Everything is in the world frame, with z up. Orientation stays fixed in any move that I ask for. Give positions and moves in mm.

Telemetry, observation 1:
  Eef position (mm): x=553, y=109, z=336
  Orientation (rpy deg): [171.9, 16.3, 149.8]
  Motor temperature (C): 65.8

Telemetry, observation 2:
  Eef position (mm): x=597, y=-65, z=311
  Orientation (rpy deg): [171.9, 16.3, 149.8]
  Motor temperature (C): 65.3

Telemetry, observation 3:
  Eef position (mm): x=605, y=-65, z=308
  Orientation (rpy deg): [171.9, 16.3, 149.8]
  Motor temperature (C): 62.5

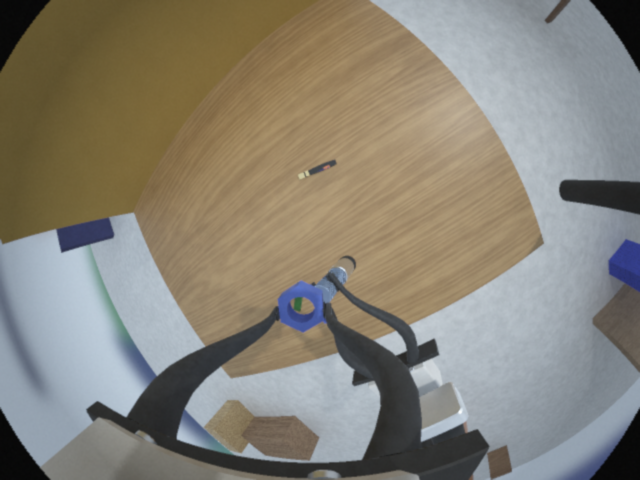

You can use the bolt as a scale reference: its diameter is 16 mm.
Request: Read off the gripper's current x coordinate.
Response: 605
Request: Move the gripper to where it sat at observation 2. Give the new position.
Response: x=597, y=-65, z=311
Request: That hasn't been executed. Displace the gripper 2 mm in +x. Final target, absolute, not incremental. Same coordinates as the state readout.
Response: x=607, y=-65, z=308
